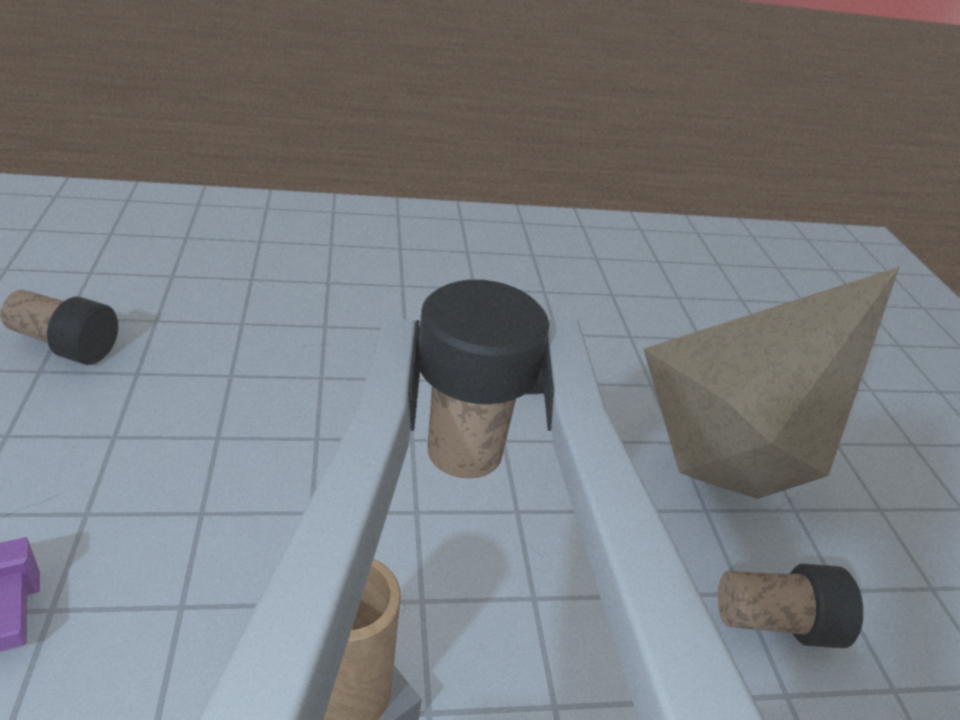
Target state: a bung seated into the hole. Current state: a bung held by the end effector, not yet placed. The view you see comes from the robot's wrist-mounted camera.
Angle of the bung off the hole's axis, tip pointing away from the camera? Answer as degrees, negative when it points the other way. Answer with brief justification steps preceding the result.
If it were straight, the bung would be seen about 46° from end-on
It's seen about 46° from end-on
Its upper end leans 46 - 46 = 0°
So: 0
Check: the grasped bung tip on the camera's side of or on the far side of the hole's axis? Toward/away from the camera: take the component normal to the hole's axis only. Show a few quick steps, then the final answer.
Tip at x=465, y=450, hole at x=350, y=594
Gap along the axis ≈ 32.4 mm
Pushed straight in, it lands at x=449, y=551
Its miss has a component of 50.5 px away from the camera
Scale that way ≈ 3.79 px/mm
Offset = 50.5 / 3.79 = 13.3 mm
So: far side
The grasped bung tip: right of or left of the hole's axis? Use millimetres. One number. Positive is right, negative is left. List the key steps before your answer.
Tip at x=465, y=450, hole at x=350, y=594
Gap along the axis ≈ 32.4 mm
Pushed straight in, it lands at x=449, y=551
Its miss has a component of 94.3 px right
Scale that way ≈ 4.55 px/mm
Offset = 94.3 / 4.55 = 20.7 mm
So: 20.7
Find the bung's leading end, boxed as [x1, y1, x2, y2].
[427, 425, 502, 478]
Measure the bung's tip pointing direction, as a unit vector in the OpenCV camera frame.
[-0.12, 0.79, 0.61]
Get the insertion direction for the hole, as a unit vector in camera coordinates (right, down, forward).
[-0.12, 0.78, 0.61]
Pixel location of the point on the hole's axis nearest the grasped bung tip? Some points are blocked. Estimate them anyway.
x=353, y=491
